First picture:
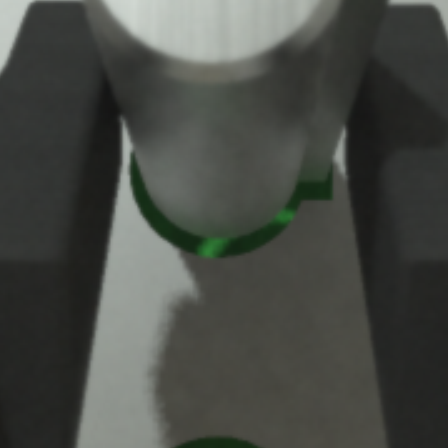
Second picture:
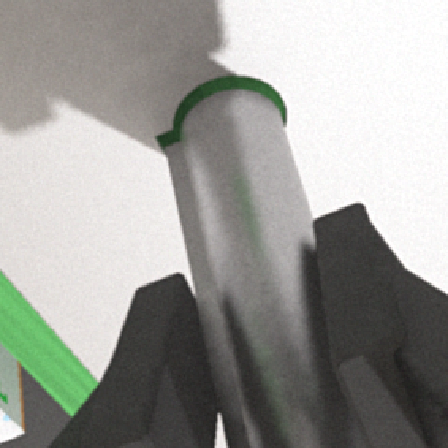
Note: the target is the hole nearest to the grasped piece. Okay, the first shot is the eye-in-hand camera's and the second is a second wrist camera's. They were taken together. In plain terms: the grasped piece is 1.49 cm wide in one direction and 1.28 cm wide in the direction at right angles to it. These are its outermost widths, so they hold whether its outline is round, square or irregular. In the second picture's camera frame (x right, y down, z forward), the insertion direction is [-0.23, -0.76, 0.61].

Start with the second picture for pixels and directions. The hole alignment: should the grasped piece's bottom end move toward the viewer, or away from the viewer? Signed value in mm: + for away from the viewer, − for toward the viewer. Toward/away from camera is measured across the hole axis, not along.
-0.6
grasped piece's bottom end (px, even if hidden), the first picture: (220,161)
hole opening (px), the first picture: (218,169)
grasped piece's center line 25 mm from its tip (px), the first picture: (218,104)
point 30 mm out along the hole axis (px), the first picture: (216,96)
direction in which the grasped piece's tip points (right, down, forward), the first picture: [-0.06, 0.16, 0.99]
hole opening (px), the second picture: (230,123)
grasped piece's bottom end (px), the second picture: (231,127)
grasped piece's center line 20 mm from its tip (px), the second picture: (261,239)
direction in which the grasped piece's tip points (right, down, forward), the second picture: [-0.23, -0.75, 0.62]
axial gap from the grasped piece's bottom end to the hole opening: 0.2 mm
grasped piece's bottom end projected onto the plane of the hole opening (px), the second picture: (230,126)
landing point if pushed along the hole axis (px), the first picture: (220,162)

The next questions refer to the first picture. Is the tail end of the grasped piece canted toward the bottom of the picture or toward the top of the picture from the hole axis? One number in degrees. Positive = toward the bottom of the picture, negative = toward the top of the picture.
0
